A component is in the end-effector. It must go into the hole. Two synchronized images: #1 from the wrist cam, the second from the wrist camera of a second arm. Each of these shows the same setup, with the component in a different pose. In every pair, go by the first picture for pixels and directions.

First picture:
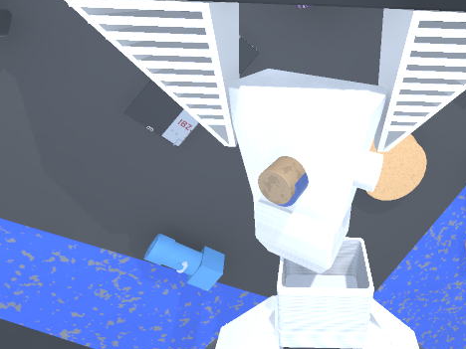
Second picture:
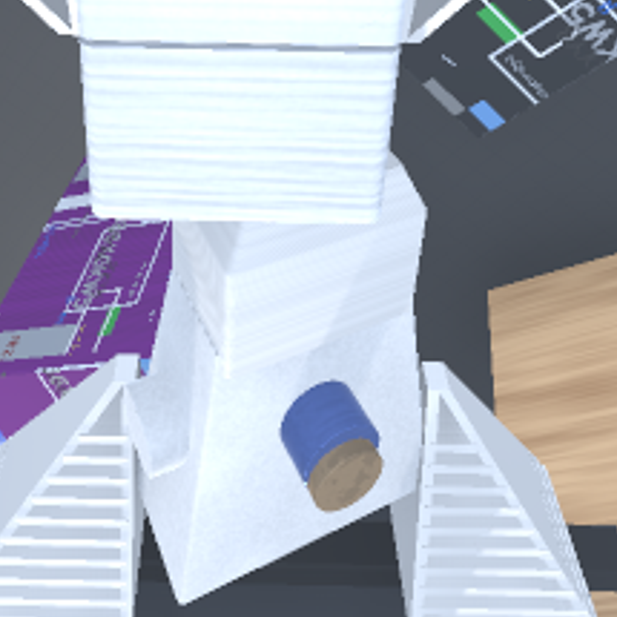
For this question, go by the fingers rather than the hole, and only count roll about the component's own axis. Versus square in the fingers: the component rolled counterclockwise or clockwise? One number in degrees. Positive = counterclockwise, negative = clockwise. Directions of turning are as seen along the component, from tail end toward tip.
-25
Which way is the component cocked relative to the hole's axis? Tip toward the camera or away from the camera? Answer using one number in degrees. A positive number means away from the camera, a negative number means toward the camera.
0
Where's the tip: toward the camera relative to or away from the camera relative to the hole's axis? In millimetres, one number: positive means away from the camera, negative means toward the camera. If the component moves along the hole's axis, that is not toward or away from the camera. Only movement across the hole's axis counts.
4.2
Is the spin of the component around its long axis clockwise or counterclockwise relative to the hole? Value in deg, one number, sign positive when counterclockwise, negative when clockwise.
-25
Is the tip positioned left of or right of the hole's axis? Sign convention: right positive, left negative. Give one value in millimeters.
-8.7
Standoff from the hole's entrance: 2.4 mm

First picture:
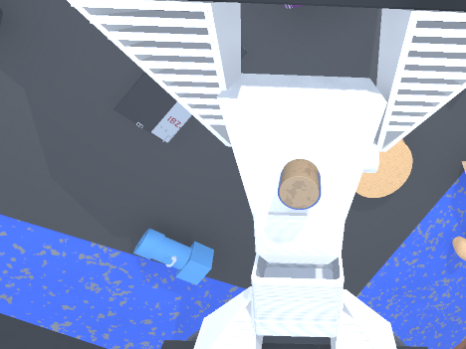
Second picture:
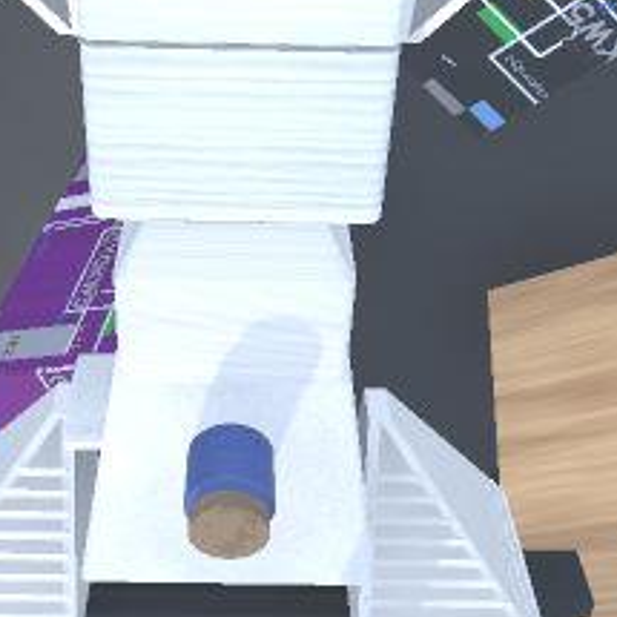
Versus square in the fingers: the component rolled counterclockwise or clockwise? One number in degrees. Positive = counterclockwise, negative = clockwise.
0
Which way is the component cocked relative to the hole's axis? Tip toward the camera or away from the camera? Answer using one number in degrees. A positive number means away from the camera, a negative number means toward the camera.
0
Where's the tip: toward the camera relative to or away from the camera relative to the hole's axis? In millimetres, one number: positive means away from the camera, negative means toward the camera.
0.0
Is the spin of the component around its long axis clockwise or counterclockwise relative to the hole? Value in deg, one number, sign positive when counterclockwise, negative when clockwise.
0
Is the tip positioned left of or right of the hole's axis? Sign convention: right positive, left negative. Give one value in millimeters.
0.0
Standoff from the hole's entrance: 3.8 mm

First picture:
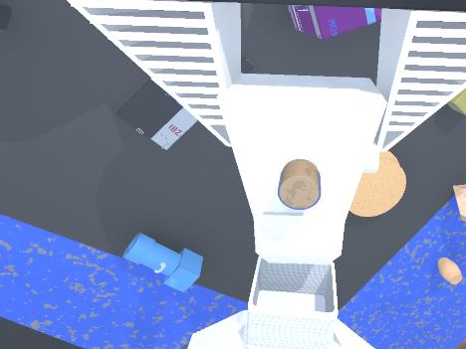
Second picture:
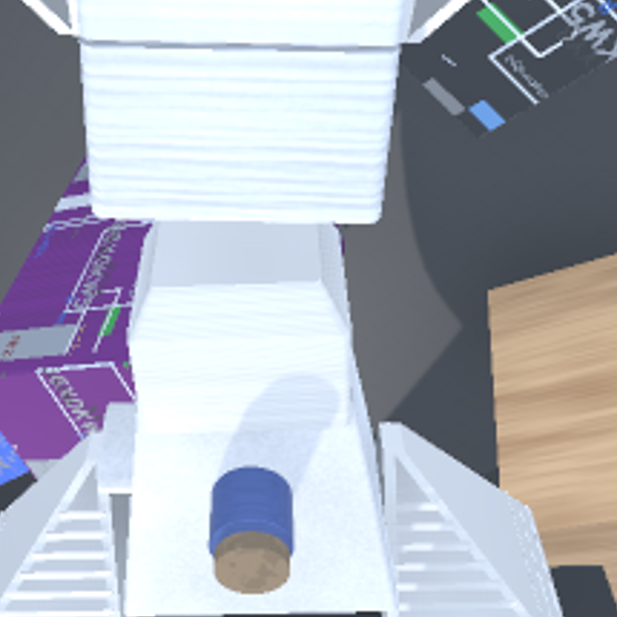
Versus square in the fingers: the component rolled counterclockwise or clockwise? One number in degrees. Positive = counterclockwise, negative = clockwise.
0
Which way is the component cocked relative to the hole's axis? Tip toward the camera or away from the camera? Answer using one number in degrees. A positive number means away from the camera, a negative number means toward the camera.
1
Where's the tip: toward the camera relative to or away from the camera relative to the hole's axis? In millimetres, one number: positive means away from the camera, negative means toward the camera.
2.9
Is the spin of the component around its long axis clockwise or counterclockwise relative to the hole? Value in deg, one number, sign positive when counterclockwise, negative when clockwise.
1
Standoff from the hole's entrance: 17.2 mm

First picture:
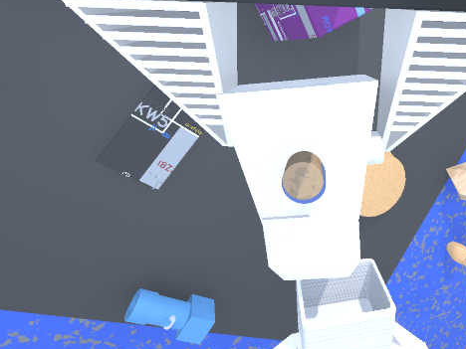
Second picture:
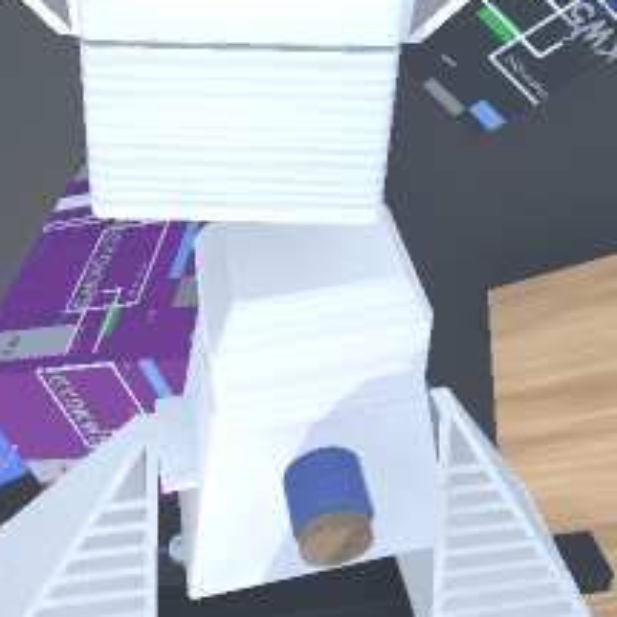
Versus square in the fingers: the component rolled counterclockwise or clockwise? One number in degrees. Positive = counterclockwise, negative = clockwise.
-2
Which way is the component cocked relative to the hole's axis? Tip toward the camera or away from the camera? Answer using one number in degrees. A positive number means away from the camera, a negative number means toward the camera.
-6
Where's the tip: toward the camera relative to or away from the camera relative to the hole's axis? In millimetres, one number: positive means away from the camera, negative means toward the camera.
-1.8
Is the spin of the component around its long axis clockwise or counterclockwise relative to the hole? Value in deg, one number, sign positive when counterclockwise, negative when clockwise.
-10
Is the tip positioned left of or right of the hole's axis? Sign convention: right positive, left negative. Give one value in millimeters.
-9.8
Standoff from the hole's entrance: 14.3 mm

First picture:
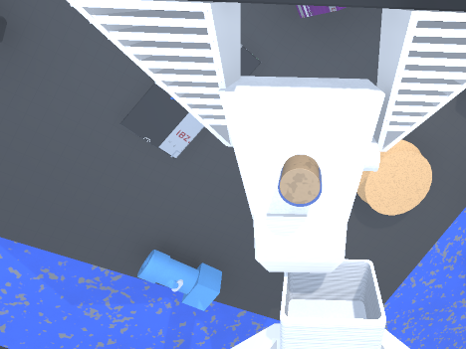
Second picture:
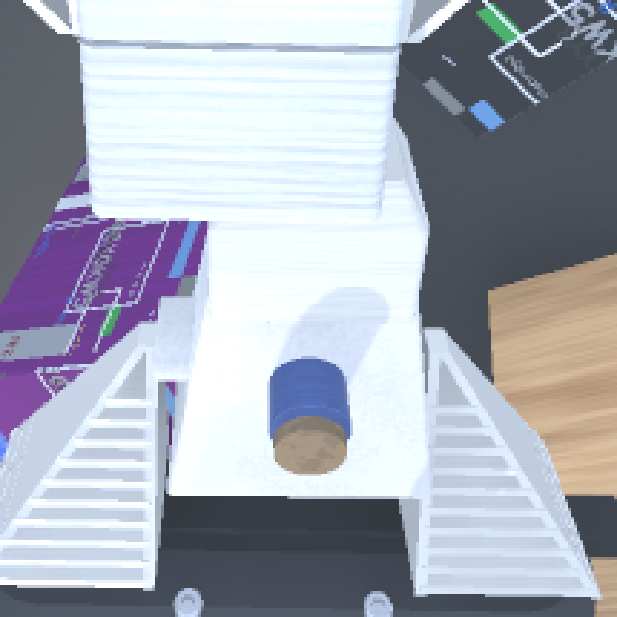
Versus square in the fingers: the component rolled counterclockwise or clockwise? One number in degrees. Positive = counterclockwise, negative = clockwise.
0
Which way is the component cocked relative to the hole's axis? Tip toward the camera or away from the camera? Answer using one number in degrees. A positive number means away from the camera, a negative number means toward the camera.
-4
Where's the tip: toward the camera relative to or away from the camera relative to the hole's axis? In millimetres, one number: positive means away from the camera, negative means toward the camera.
8.8
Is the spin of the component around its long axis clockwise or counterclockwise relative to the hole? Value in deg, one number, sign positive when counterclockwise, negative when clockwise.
0
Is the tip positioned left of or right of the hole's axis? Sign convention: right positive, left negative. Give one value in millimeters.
-11.9
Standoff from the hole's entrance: 4.2 mm
